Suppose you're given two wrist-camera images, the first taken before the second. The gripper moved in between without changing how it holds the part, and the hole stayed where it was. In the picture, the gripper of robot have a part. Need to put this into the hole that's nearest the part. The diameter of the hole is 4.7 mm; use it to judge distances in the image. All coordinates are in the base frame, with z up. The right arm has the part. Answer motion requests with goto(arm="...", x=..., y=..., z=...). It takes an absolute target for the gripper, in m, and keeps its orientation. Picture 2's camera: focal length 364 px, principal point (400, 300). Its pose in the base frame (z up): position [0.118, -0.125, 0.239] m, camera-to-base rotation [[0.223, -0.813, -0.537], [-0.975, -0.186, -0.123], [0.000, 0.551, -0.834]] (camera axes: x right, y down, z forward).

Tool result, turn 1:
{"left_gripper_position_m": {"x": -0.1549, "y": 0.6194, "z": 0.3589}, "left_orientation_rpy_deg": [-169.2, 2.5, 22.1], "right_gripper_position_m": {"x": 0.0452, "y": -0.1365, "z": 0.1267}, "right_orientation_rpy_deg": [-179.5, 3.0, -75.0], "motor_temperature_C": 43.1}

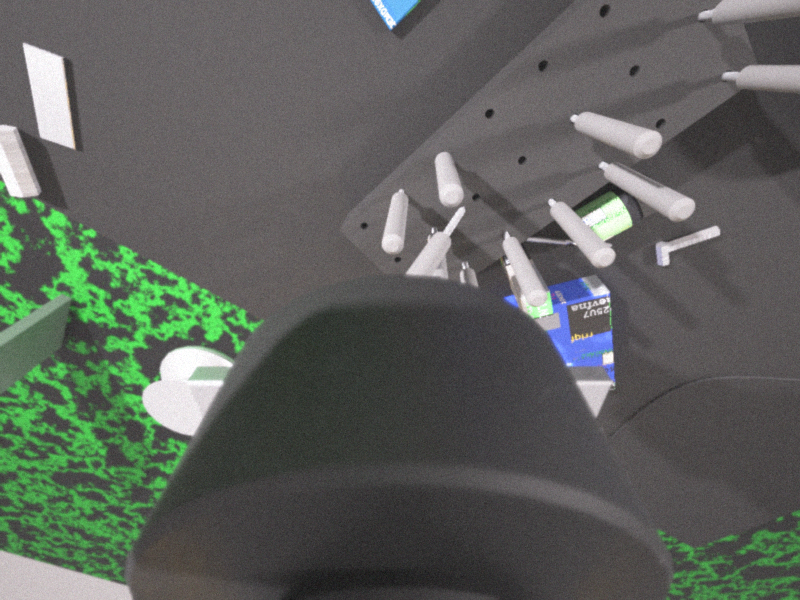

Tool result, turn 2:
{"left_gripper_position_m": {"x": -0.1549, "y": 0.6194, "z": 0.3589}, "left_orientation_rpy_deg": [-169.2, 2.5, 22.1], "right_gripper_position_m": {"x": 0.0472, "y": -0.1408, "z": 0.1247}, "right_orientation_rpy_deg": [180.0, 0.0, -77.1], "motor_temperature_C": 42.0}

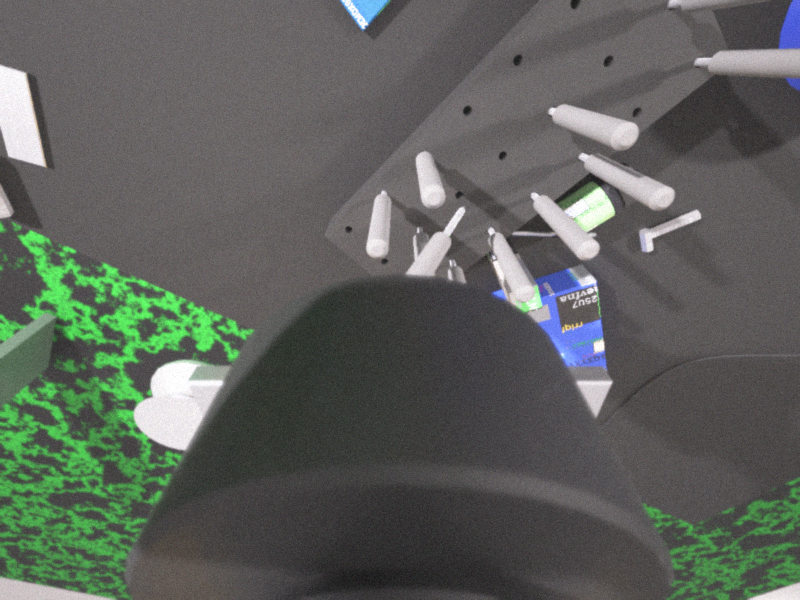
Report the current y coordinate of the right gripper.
-0.1408
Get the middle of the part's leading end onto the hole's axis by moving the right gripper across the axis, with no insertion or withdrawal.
goto(arm="right", x=0.0472, y=-0.1409, z=0.1247)
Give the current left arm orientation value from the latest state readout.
[-169.2, 2.5, 22.1]
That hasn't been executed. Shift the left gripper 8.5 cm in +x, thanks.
goto(arm="left", x=-0.0699, y=0.6194, z=0.3589)
